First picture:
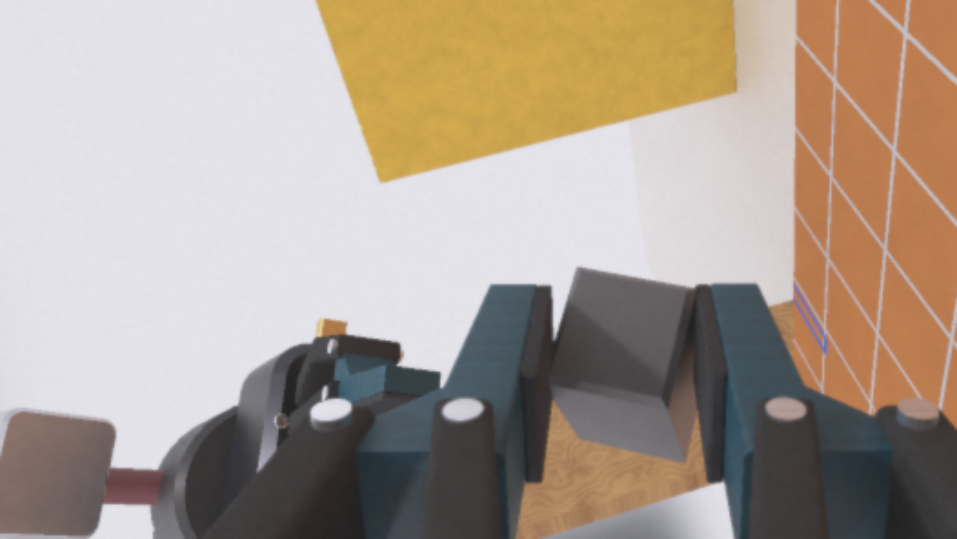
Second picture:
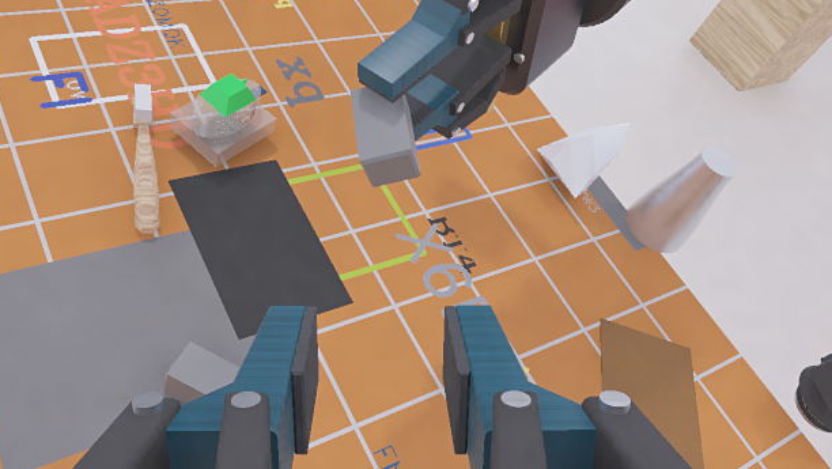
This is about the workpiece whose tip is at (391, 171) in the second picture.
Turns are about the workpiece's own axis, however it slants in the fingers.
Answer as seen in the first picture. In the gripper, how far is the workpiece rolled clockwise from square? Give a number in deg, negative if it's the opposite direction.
15
